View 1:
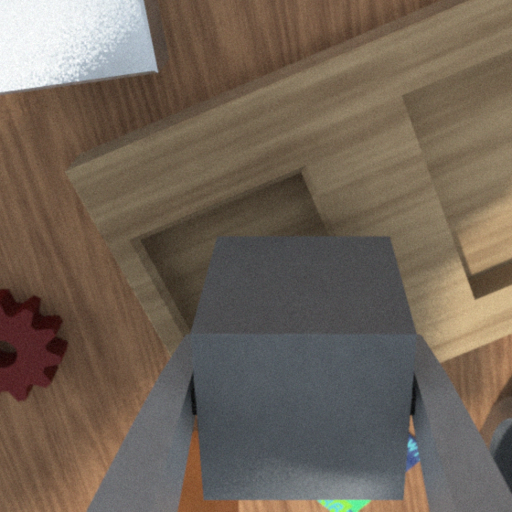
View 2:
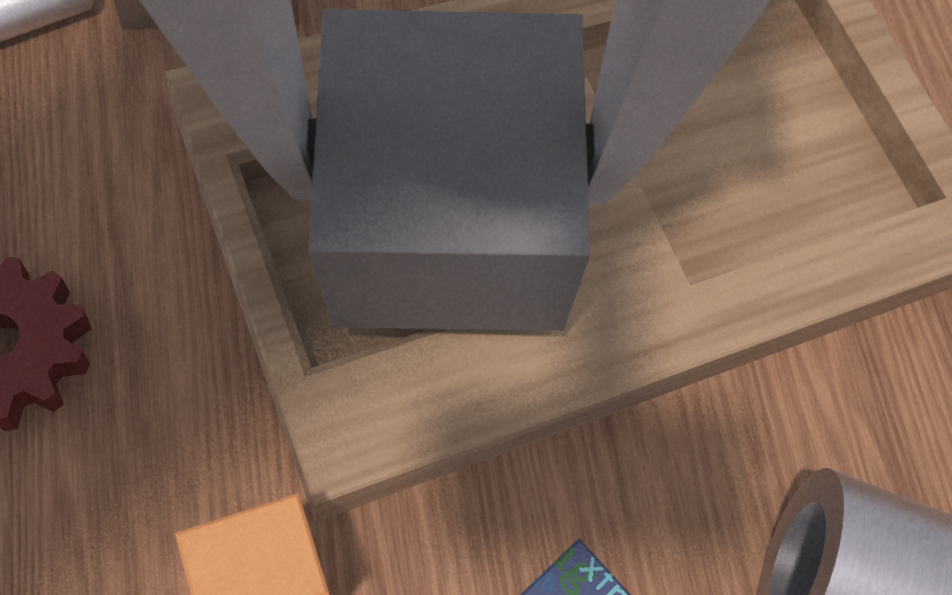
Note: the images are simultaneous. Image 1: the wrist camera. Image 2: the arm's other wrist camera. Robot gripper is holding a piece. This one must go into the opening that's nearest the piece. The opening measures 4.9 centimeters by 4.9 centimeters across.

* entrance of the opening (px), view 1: (255, 280)
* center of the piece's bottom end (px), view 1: (303, 308)
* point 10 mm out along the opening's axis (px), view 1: (256, 298)
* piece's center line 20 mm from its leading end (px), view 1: (303, 356)
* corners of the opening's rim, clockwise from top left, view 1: (139, 242), (301, 174), (363, 315), (213, 377)
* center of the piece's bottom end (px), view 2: (450, 222)
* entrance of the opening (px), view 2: (384, 225)
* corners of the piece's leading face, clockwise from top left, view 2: (343, 121), (558, 125), (563, 330), (333, 327)
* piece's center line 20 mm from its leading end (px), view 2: (450, 181)
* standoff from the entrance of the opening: 10 mm
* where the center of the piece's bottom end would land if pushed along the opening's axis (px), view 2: (444, 244)
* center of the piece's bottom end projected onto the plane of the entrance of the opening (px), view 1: (299, 290)

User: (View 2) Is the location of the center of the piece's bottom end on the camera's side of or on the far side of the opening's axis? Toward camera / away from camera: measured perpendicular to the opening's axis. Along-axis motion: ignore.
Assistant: camera's side

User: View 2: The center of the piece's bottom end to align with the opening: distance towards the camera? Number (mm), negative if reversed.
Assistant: -2

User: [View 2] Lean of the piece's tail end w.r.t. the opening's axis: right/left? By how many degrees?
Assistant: 5° left

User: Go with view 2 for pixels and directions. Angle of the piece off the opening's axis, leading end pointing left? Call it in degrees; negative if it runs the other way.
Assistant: -5

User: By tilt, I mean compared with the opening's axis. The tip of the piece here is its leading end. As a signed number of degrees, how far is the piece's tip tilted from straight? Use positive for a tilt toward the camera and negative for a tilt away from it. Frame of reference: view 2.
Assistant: -5°

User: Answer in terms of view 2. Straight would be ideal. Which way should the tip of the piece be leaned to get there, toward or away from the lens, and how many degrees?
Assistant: Toward the lens, 5°

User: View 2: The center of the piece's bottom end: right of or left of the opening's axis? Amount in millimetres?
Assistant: 13 mm right

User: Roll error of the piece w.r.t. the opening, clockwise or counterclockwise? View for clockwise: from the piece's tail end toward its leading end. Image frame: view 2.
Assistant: clockwise

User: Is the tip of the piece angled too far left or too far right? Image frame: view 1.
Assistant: Too far right

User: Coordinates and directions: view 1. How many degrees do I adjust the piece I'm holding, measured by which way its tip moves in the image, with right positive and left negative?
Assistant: -6°
